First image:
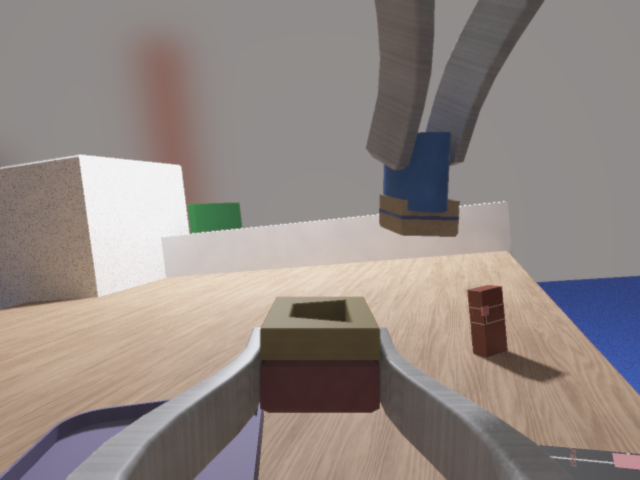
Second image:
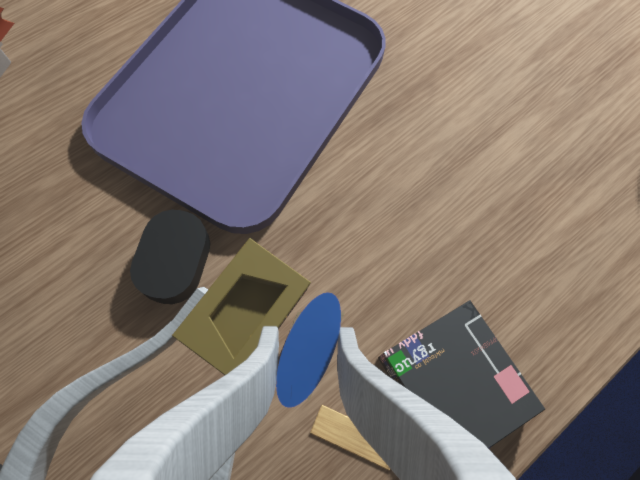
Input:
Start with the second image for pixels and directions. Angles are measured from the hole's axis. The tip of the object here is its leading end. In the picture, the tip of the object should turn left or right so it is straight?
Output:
left

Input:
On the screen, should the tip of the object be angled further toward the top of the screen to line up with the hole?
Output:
No

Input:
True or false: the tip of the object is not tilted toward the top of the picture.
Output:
False

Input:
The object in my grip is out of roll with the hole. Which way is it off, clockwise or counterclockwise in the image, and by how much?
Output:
Counterclockwise, by 13°.

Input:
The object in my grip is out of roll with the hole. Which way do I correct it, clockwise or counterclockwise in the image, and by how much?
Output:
Clockwise, by 13°.

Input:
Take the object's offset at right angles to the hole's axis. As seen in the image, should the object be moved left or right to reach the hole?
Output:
Left

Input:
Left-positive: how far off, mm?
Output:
-23.3 mm

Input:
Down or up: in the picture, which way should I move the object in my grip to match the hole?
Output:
up

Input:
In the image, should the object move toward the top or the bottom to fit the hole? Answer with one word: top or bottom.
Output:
top
